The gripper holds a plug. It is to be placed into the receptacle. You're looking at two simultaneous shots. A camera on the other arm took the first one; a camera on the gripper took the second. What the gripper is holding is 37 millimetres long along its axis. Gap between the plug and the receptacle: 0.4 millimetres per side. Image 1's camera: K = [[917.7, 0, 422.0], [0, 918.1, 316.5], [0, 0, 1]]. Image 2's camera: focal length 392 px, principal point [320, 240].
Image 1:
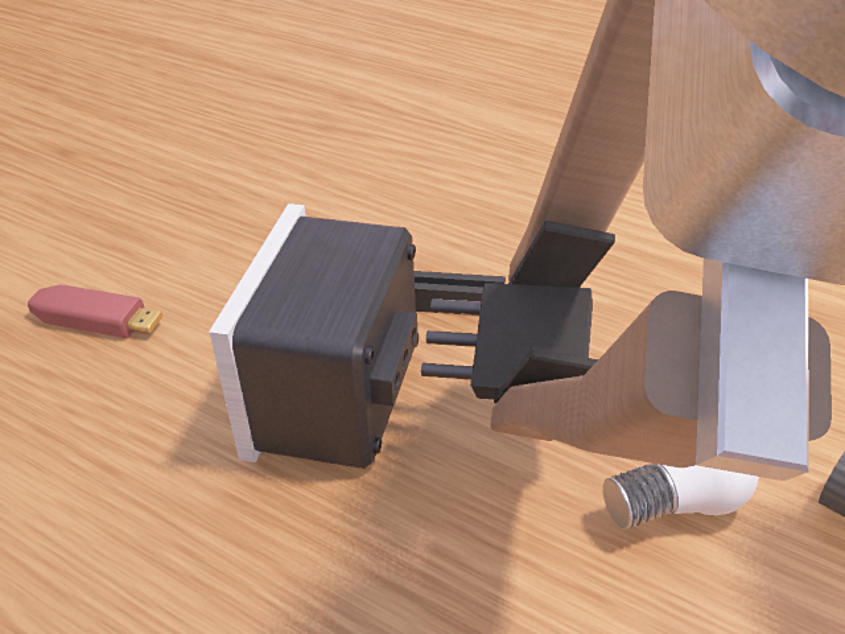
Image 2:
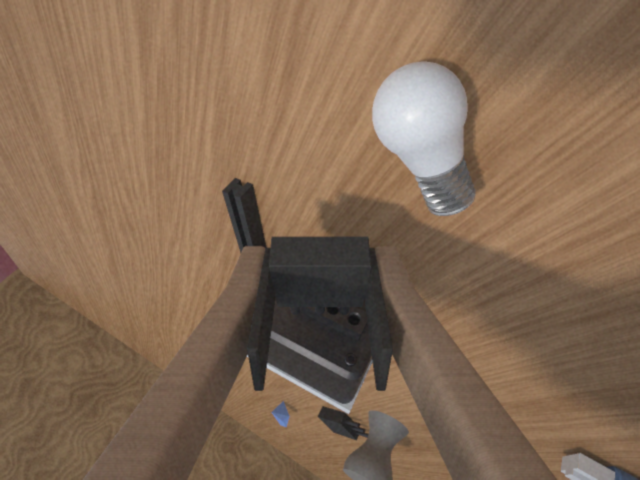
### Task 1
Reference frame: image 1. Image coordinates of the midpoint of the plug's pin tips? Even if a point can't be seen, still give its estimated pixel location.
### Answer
[427, 337]

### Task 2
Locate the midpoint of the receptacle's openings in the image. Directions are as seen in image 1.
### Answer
[405, 358]

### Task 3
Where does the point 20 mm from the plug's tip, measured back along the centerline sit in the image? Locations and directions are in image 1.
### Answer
[512, 342]

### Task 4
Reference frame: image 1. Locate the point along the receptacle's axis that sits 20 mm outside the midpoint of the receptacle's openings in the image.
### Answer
[489, 370]

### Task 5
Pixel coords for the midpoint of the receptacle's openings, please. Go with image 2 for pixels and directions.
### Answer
[333, 308]

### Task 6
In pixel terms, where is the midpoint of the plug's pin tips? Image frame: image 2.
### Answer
[319, 310]

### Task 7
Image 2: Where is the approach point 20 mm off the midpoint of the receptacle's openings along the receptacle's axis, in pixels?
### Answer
[338, 277]

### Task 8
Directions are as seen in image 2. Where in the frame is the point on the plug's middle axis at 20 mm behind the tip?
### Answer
[319, 282]

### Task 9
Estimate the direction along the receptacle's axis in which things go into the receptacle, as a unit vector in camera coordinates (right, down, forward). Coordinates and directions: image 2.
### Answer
[-0.05, 0.61, 0.79]

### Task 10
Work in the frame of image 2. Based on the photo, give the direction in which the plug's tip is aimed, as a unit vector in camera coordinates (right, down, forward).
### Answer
[0.00, 0.55, 0.83]

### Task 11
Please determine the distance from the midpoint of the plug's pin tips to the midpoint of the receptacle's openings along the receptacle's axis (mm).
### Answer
4.8

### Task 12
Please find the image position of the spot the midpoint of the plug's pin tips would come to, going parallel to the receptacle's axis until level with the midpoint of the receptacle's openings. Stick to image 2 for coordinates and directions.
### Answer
[319, 317]

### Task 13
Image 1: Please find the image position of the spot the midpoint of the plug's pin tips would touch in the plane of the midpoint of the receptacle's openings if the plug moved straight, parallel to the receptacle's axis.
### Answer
[407, 334]

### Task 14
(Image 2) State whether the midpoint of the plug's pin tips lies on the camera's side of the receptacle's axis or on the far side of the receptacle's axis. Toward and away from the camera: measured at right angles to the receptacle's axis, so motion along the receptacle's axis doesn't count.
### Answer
camera's side

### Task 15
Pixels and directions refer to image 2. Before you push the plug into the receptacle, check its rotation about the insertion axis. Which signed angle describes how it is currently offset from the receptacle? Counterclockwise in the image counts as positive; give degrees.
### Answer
+28°

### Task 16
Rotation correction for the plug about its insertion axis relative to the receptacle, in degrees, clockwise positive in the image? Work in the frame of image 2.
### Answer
+28

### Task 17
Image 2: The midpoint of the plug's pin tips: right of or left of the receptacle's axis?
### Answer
left

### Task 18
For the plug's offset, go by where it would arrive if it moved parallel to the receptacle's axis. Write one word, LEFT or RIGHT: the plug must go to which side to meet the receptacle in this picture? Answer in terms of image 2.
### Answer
RIGHT

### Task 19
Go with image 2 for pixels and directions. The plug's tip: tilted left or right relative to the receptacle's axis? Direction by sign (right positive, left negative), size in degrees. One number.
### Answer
2

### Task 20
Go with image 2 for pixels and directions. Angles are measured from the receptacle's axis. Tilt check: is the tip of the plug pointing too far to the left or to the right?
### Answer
right

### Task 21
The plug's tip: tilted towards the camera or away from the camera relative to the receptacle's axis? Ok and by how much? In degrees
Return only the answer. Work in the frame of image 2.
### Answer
5° away

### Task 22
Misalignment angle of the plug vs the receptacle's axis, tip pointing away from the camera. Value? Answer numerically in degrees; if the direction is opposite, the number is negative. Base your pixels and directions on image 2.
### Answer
5
